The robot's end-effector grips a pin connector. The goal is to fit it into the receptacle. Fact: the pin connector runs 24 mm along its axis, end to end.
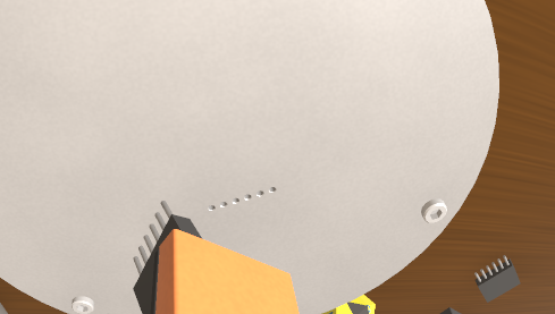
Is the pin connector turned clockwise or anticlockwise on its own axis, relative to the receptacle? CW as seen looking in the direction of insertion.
Anticlockwise
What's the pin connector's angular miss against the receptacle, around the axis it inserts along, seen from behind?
38 degrees counterclockwise
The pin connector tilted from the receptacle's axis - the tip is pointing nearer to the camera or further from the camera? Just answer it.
Further
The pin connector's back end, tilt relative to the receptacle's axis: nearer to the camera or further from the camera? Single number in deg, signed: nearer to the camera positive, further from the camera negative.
+8
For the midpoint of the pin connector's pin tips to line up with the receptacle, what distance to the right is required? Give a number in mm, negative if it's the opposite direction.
+18
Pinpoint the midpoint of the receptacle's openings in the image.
(241, 199)
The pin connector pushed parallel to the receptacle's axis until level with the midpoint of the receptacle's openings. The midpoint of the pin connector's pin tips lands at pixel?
(151, 200)
